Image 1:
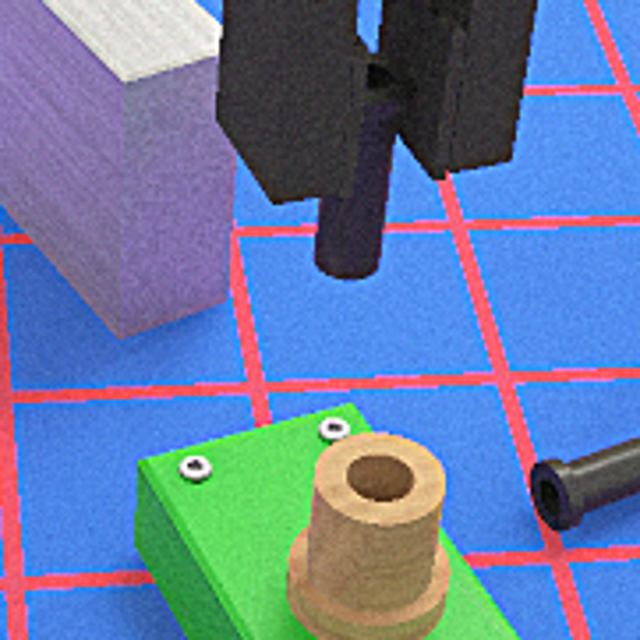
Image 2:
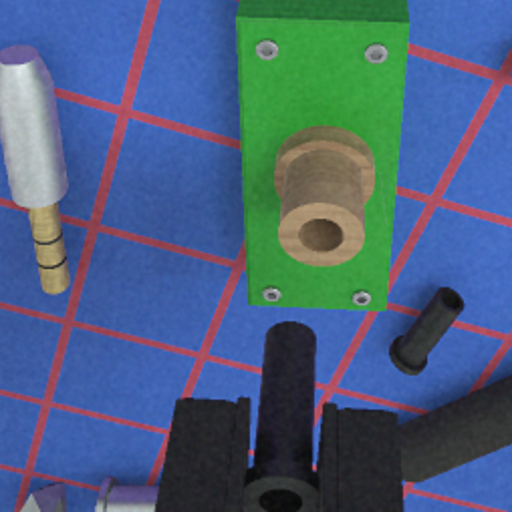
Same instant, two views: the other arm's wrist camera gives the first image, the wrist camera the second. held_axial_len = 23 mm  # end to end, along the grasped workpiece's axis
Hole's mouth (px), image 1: (380, 477)
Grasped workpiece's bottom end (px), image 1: (346, 260)
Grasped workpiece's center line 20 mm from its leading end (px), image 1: (364, 101)
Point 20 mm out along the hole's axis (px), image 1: (397, 342)
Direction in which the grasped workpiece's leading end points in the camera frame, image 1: [-0.07, 0.76, 0.64]
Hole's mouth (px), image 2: (321, 235)
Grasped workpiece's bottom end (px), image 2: (290, 338)
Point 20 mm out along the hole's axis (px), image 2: (316, 331)
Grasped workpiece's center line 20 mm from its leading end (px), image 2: (282, 477)
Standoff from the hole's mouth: 27.1 mm
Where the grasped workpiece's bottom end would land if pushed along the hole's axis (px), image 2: (302, 205)
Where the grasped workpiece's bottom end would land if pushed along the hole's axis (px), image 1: (327, 446)
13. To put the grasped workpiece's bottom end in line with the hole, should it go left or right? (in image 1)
Right
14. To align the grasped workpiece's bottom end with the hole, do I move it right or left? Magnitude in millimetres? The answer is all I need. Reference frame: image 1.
Right, 6.3 mm
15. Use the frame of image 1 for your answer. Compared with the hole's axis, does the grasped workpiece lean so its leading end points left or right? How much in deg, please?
Left, 0.5°
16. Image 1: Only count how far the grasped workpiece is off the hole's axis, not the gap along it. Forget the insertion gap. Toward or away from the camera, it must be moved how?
Toward the camera
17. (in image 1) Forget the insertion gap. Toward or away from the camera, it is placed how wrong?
Too far away from the camera
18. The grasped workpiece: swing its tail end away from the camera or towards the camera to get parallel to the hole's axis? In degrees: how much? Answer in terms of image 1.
Towards, 1.4°
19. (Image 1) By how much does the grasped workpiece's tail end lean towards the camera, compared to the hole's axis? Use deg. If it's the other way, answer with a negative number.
-1.4
